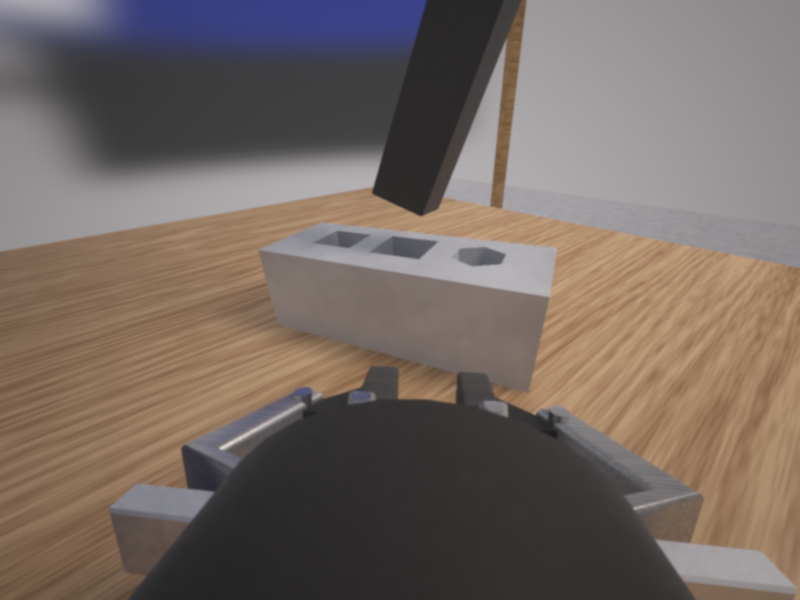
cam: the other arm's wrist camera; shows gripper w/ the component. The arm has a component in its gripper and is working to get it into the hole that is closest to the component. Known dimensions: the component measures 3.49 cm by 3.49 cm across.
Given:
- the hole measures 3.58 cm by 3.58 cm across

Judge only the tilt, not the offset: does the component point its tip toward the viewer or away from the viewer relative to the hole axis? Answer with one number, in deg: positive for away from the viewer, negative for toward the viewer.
1
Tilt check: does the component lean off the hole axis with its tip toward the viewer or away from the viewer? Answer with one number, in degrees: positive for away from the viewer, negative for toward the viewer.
1
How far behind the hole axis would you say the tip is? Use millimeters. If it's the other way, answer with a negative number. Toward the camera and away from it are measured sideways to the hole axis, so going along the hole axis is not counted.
4
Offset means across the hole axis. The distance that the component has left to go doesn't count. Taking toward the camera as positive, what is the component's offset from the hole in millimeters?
-4 mm
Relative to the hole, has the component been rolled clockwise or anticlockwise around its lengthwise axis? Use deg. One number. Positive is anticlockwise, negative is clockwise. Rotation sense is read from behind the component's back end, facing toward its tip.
2
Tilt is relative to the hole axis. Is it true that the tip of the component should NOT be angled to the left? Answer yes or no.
yes
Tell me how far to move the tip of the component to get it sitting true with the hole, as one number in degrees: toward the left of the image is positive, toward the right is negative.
-21°
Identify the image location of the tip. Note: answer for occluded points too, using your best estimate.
(406, 202)
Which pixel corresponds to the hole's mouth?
(404, 246)
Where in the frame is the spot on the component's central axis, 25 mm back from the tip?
(420, 162)
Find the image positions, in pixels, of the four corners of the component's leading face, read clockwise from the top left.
(372, 194), (394, 190), (436, 209), (421, 216)
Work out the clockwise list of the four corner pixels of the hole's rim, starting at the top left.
(368, 252), (392, 235), (438, 241), (419, 259)
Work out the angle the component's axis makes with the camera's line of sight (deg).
77
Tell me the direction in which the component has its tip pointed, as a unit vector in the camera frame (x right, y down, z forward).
[-0.32, 0.81, 0.49]
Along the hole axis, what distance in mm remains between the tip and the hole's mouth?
28 mm
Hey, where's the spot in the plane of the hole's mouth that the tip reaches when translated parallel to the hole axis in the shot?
(407, 244)
